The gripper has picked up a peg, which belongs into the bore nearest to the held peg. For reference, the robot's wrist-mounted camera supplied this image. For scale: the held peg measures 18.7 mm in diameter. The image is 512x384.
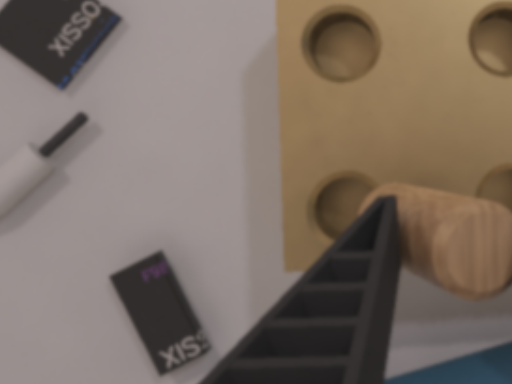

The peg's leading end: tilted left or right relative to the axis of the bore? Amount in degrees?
Left, 15°
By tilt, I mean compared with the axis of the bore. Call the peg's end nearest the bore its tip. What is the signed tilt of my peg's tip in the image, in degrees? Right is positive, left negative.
-15°
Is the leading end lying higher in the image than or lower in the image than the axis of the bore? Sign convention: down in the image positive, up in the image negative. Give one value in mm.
0
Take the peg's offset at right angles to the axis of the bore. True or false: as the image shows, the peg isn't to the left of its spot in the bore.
True
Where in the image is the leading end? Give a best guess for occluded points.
(393, 220)
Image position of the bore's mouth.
(347, 210)
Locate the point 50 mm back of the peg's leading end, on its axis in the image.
(460, 243)
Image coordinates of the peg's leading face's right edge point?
(421, 219)
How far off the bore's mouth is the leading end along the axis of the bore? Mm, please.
Can't tell exactly from nearly end-on: probably 22 to 49 mm. A side view would settle it.
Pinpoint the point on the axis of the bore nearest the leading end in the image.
(339, 222)
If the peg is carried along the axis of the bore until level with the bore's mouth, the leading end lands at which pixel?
(393, 208)
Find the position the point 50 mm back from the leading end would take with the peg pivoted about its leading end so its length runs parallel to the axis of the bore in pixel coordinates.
(392, 245)
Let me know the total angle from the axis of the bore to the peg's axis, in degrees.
15°
